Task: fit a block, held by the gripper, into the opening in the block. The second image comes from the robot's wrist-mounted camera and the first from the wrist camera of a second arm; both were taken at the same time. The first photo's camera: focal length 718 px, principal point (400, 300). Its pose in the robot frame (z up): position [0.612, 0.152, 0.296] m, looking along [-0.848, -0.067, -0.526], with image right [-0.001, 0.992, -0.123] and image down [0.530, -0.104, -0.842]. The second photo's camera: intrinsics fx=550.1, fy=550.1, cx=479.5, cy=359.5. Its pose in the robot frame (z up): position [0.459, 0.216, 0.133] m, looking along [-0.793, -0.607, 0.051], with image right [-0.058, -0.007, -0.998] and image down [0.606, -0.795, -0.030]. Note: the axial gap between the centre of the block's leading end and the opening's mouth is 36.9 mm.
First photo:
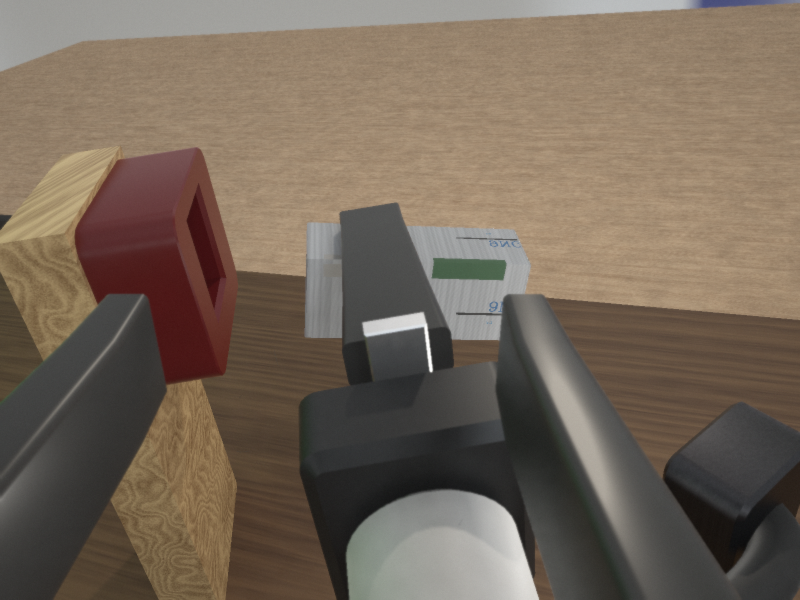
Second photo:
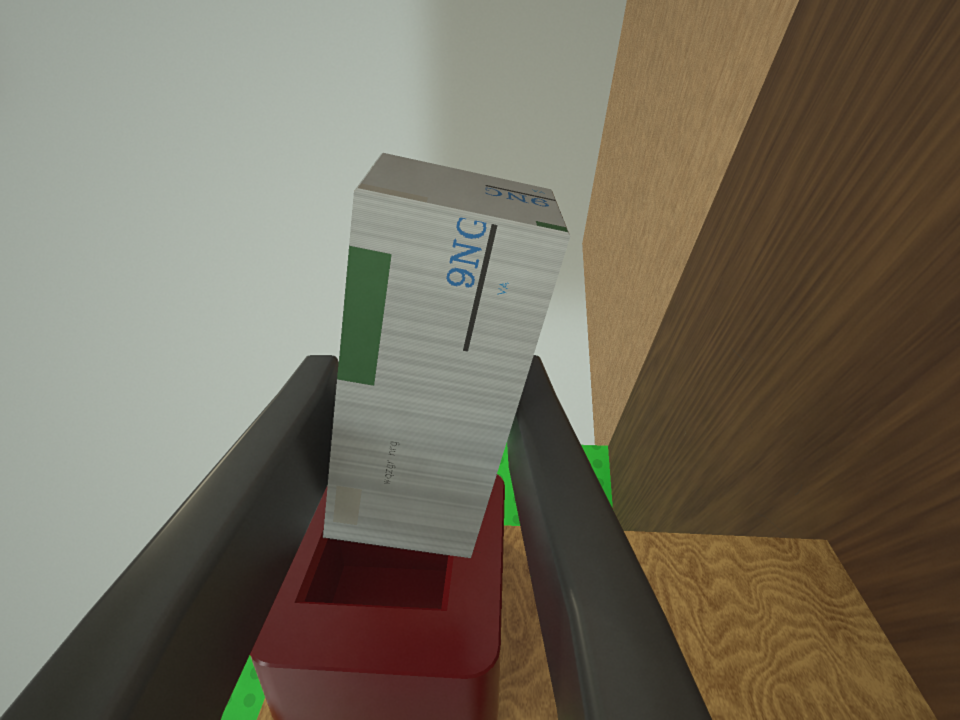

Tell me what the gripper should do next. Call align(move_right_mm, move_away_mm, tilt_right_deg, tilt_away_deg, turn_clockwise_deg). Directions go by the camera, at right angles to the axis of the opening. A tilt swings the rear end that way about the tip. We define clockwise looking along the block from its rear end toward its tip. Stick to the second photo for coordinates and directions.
align(-7.6, 16.8, -11, 4, 3)
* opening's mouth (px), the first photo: (208, 252)
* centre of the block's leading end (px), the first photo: (305, 279)
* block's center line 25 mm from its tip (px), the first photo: (368, 281)
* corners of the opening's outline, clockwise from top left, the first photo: (199, 188), (225, 276), (217, 317), (188, 223)
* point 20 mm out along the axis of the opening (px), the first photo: (258, 244)
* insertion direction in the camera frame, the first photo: [-0.99, 0.17, -0.04]
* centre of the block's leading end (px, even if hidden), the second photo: (404, 505)
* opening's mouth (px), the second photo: (383, 555)
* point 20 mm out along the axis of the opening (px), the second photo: (377, 510)
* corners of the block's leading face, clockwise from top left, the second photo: (348, 460), (470, 479), (468, 557), (325, 537)
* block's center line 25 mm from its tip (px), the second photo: (418, 434)
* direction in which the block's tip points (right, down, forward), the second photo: [-0.21, 0.83, 0.52]
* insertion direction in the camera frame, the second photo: [0.00, 0.86, 0.51]
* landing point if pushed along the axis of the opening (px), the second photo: (413, 595)
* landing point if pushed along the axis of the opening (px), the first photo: (212, 295)

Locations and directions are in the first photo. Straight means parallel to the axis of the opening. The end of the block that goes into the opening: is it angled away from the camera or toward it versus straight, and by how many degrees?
Toward the camera, 5°

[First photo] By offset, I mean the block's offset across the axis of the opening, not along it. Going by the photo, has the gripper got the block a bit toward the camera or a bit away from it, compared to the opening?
A bit toward the camera, 7 mm.

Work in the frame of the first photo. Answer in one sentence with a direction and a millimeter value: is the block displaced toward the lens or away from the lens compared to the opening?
It is displaced 7 mm toward the lens.
